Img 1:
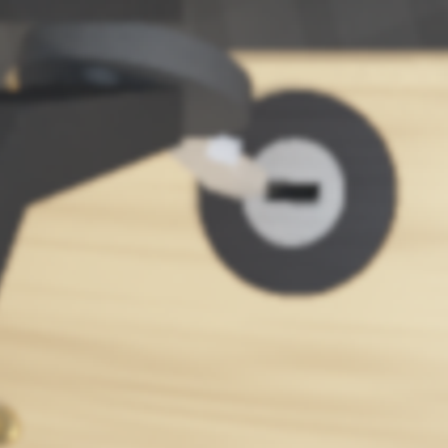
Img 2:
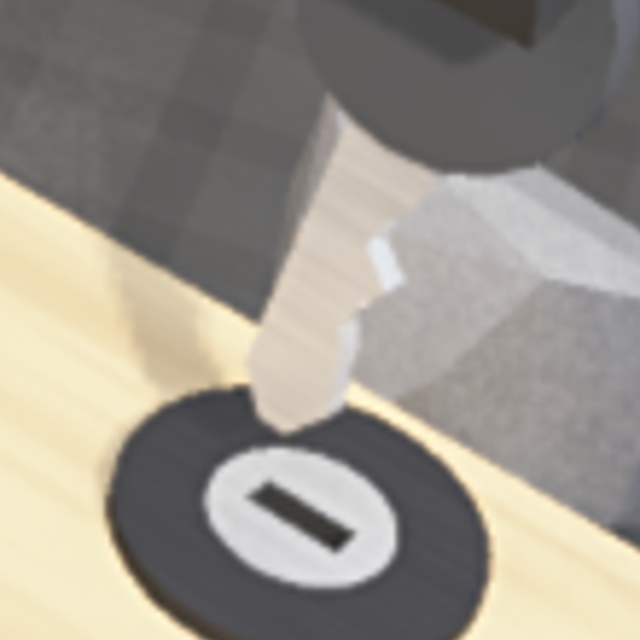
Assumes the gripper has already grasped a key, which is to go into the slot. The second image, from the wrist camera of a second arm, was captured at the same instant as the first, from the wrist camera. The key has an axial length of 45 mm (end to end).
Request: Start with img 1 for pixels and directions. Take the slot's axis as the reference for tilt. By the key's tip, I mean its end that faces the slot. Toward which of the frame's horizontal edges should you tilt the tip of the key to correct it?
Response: Toward the top edge
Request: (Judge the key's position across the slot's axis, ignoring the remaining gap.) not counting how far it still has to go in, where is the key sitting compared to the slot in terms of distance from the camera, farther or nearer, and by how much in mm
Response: farther, 3.2 mm
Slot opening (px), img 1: (292, 192)
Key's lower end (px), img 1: (247, 186)
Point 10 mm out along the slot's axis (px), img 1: (262, 184)
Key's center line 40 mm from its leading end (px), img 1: (106, 58)
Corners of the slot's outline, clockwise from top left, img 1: (265, 179), (321, 181), (319, 205), (264, 202)
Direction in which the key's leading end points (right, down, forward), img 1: [0.23, 0.43, 0.88]
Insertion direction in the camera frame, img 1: [0.29, 0.25, 0.92]
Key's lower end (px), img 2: (281, 418)
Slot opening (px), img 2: (301, 516)
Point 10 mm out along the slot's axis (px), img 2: (333, 408)
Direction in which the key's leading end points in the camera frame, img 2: [-0.27, 0.86, 0.43]
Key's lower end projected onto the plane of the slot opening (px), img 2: (260, 492)
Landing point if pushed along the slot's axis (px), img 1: (267, 192)
